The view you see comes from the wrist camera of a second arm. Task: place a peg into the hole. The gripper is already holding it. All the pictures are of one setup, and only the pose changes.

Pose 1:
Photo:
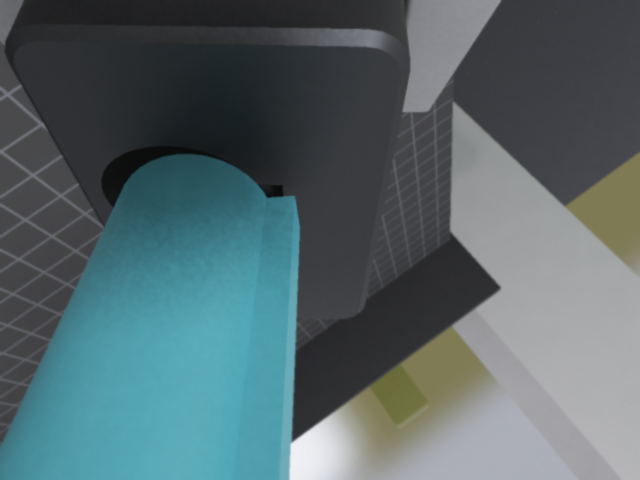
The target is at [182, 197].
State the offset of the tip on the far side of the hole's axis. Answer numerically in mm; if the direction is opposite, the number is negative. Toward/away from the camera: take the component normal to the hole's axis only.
-1
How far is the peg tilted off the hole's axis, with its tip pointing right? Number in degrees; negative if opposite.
4.6
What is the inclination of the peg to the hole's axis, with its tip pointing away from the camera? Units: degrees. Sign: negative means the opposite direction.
18.1
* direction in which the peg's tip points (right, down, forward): [0.00, -0.64, 0.77]

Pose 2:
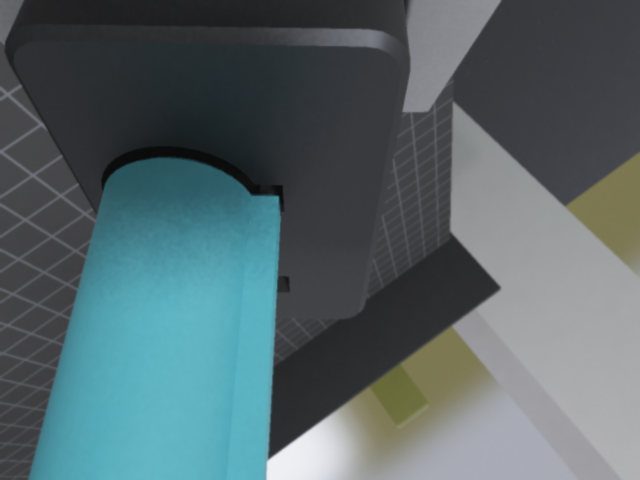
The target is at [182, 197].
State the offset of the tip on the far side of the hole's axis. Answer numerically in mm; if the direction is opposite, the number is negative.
0
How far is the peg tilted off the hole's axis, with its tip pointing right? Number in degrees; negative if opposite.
0.0
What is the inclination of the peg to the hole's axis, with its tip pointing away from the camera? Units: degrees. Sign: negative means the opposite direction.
-0.1
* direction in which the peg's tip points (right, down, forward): [0.01, -0.85, 0.52]

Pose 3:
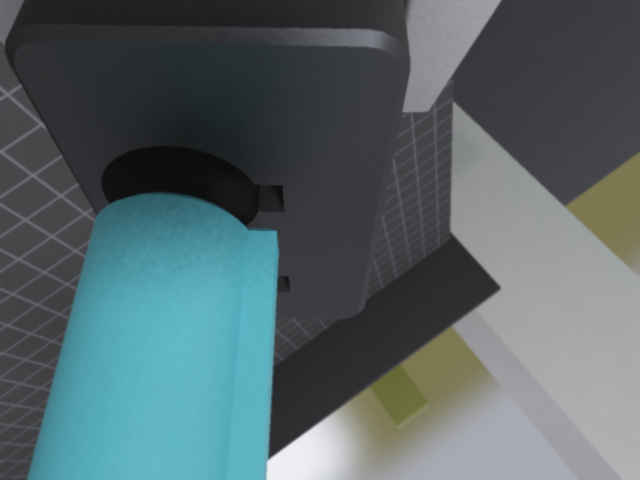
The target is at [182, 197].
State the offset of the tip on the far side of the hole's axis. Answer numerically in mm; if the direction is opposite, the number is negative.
0
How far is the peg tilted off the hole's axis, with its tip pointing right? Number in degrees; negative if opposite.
0.0
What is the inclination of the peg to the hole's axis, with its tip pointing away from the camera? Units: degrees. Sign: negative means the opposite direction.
0.0
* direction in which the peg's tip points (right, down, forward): [0.01, -0.85, 0.53]

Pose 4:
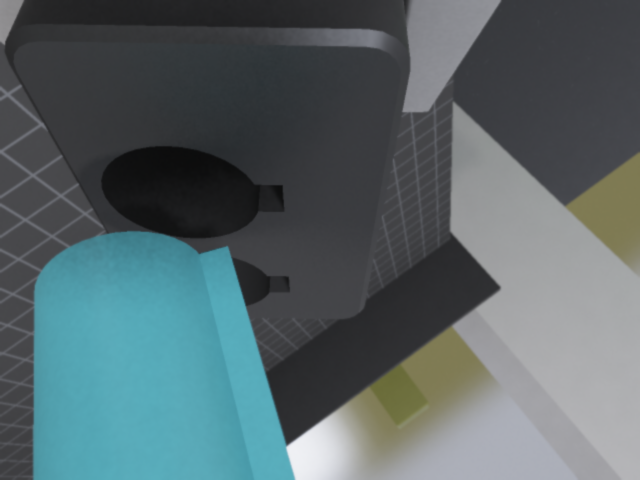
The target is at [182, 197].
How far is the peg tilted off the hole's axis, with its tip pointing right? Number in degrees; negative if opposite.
-14.5
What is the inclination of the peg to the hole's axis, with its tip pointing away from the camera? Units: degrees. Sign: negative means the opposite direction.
14.9
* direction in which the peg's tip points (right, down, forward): [-0.31, -0.72, 0.62]

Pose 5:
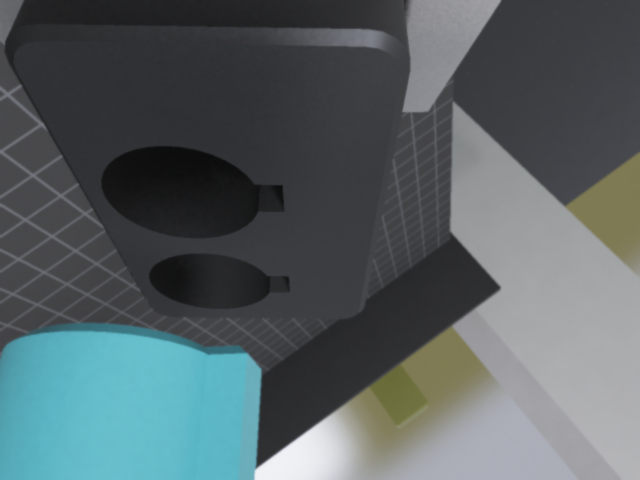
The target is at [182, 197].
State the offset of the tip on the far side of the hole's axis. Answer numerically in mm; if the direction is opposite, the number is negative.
-10
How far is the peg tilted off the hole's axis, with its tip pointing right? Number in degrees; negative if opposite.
-0.8
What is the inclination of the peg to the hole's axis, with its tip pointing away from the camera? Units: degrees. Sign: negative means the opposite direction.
-2.6
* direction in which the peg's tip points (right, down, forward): [0.01, -0.87, 0.48]

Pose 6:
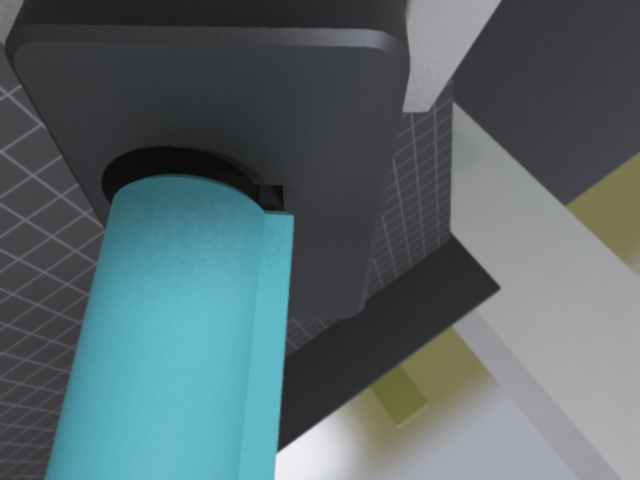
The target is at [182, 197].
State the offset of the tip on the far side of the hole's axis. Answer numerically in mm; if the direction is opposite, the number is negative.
-2
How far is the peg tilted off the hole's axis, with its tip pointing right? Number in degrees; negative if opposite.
0.7
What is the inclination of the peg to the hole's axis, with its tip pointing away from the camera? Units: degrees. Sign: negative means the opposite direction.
-5.7
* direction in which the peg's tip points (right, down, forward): [0.05, -0.89, 0.44]

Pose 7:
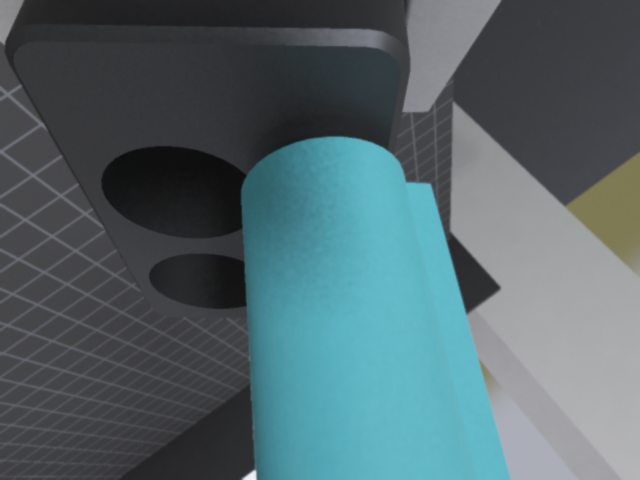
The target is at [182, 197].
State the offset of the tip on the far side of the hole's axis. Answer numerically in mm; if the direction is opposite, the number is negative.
-10
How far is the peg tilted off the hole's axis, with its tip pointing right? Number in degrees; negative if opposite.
-6.8
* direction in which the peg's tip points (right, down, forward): [-0.11, -0.85, 0.52]

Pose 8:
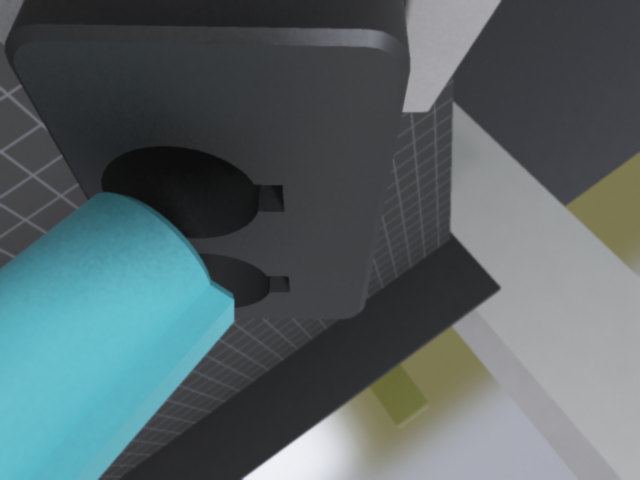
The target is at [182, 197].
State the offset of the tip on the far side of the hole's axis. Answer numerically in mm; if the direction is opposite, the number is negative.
1
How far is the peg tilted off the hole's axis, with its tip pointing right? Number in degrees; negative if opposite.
33.0
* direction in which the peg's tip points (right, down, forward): [0.53, -0.63, 0.56]
